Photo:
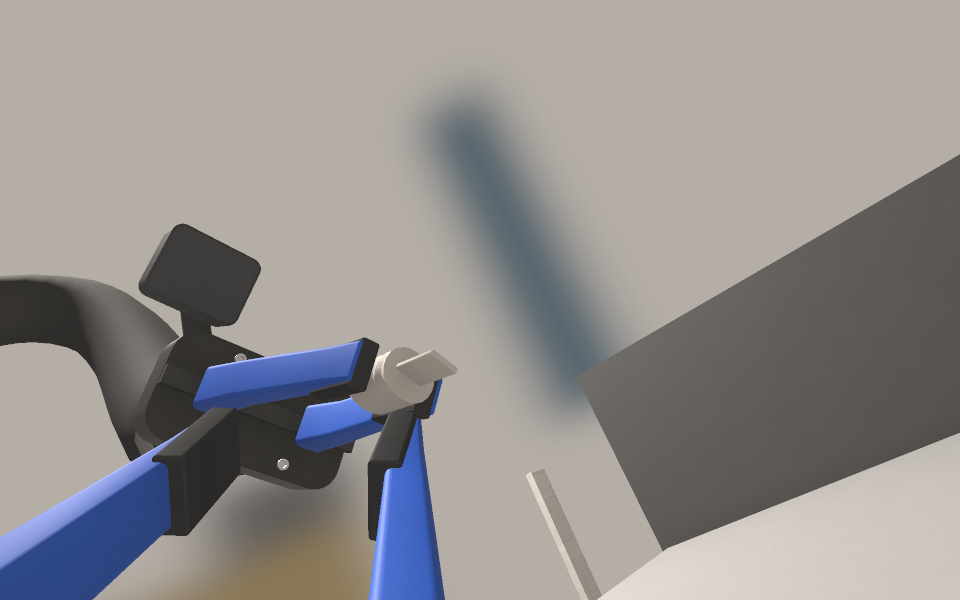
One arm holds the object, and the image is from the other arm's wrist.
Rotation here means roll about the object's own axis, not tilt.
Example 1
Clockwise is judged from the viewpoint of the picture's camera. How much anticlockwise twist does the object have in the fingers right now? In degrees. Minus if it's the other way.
-13
